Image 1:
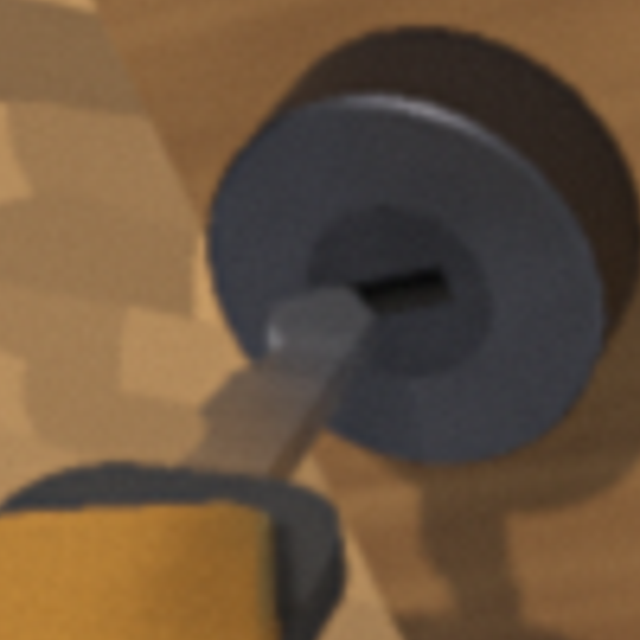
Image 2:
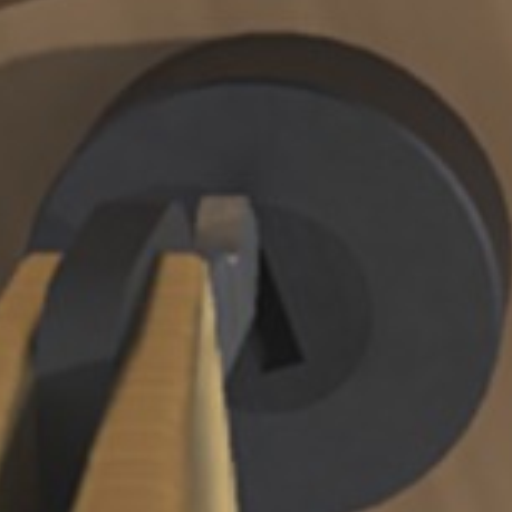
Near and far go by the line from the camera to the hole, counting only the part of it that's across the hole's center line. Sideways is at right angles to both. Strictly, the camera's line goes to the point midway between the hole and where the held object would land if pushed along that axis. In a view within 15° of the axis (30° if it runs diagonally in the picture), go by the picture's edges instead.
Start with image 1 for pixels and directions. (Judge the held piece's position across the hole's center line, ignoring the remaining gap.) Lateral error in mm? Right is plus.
-3.0 mm
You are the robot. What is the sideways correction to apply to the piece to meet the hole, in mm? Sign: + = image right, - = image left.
+3.0 mm
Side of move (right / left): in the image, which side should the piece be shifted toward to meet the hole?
Right
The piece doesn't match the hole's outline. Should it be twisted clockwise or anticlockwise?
anticlockwise
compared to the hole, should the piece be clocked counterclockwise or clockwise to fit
counterclockwise
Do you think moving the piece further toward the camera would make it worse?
No
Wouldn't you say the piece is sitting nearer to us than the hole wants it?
No
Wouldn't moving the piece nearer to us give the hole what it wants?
Yes
